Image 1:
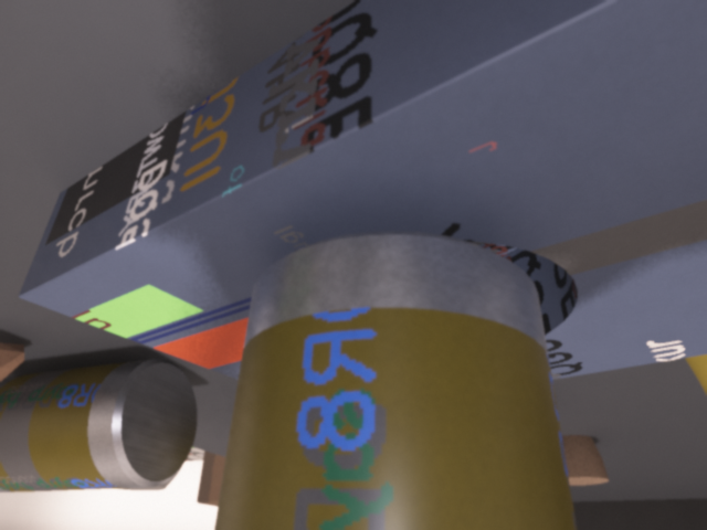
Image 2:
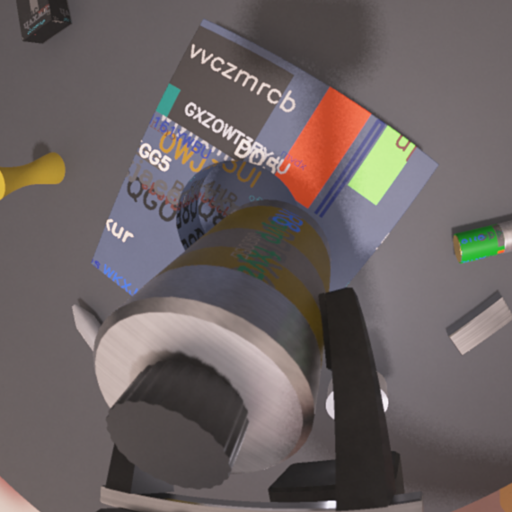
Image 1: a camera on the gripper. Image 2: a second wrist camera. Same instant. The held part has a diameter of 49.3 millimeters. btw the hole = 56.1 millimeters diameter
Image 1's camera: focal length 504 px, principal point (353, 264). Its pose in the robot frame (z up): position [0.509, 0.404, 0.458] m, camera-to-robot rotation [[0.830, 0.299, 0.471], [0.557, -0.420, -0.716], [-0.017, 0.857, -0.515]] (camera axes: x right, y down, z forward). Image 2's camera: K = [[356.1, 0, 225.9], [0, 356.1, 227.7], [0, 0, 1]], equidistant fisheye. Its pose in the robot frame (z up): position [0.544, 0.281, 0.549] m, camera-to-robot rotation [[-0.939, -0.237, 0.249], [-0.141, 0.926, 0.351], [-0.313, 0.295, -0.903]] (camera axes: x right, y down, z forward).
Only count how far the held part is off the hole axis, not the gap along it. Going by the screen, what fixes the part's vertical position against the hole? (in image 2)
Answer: Bring it higher
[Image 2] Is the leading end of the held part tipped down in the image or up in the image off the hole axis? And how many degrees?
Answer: down, 1 deg
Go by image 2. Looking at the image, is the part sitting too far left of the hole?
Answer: No
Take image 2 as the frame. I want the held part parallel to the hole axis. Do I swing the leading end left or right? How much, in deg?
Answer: right, 1 deg
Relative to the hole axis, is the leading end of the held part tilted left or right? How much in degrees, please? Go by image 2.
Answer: left, 1 deg
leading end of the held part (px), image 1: (391, 302)
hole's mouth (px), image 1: (436, 314)
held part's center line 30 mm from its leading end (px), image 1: (391, 482)
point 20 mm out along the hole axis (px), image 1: (443, 408)
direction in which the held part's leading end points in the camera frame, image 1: [0.04, -0.86, 0.51]
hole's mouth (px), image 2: (235, 226)
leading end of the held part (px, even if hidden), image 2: (270, 257)
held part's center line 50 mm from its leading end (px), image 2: (238, 320)
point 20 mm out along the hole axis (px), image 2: (220, 241)
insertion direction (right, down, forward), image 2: [0.31, -0.29, 0.90]
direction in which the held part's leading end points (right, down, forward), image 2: [0.30, -0.28, 0.91]
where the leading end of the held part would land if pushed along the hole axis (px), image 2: (273, 253)
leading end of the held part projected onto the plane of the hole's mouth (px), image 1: (391, 275)
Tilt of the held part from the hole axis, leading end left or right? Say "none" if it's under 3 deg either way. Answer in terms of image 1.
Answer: none
